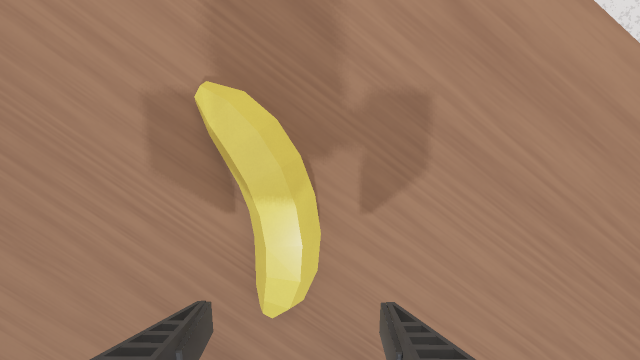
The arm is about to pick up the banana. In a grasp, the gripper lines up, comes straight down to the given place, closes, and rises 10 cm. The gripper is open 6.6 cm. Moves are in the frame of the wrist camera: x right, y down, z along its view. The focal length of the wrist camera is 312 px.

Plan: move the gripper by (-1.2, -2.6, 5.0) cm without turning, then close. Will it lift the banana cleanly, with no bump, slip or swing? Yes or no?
Yes

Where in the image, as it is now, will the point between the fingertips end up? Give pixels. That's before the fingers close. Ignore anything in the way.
(281, 231)

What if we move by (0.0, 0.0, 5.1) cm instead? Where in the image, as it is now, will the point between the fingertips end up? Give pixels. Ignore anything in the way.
(303, 276)
